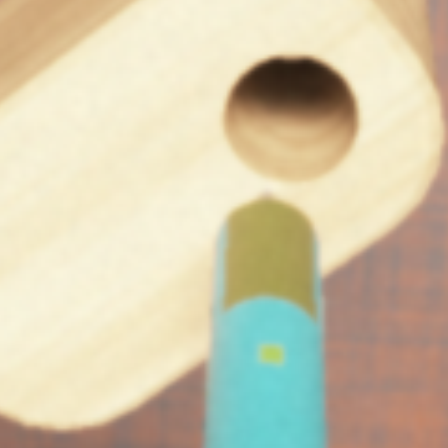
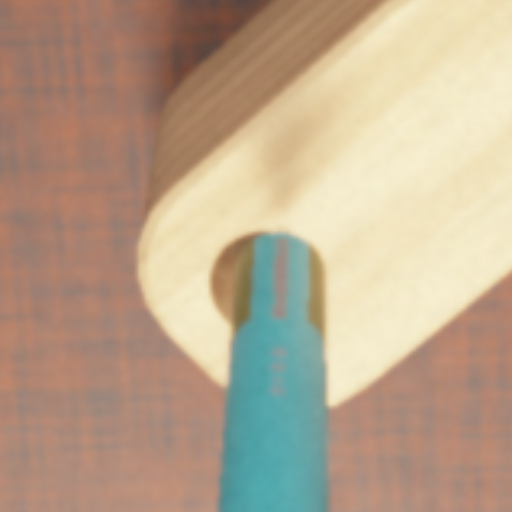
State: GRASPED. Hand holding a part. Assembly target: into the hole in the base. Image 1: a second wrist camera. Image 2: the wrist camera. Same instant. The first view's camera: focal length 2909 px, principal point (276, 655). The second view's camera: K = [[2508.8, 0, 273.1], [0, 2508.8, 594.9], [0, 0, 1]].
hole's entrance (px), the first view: (291, 118)
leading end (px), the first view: (267, 191)
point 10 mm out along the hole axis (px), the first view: (291, 166)
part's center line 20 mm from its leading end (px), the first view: (266, 299)
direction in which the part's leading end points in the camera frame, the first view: [0.00, -0.52, 0.85]
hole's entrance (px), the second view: (266, 284)
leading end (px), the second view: (281, 230)
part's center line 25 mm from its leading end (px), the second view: (278, 340)
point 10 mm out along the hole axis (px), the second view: (265, 328)
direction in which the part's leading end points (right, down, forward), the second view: [0.01, -0.49, 0.87]
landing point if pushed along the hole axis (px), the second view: (281, 225)
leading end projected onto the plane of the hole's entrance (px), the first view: (267, 186)

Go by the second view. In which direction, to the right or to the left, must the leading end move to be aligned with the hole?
left

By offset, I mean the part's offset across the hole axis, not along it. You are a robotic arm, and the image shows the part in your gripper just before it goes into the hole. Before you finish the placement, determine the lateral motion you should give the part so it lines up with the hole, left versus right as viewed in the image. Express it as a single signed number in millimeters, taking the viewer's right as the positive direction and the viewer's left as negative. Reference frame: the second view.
-1.3 mm

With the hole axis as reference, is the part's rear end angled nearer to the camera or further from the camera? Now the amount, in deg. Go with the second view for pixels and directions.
nearer, 0.6 degrees

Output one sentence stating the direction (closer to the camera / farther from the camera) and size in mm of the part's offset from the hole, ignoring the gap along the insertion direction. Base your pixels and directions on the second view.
The part is 5.7 mm closer to the camera.

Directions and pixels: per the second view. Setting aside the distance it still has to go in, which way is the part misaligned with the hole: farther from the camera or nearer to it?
Nearer

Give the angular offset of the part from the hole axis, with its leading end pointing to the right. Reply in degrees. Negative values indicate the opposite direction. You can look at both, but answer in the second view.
0.2

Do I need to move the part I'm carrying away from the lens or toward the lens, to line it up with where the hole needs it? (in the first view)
I need to move it toward the lens.

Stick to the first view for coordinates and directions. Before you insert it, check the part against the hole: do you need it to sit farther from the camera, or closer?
Closer
